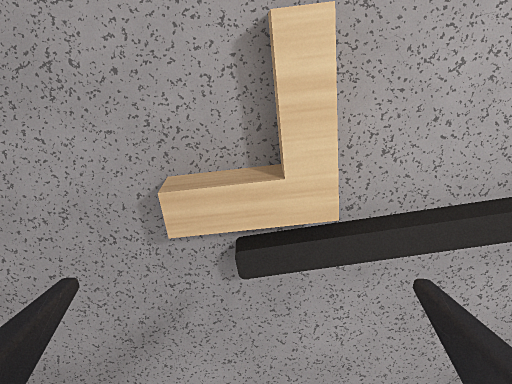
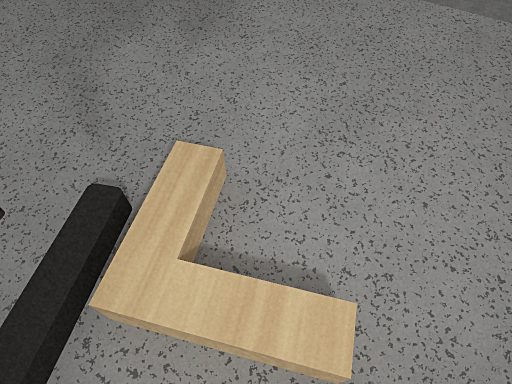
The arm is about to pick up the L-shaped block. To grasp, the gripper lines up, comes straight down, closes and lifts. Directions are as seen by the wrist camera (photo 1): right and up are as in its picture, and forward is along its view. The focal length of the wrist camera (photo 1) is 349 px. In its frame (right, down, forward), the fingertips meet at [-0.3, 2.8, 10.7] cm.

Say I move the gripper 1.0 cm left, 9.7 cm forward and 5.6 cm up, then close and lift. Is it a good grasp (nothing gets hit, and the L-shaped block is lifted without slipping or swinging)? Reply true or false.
false

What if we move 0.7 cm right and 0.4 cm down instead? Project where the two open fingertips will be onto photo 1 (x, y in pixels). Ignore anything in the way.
[101, 295] and [435, 295]
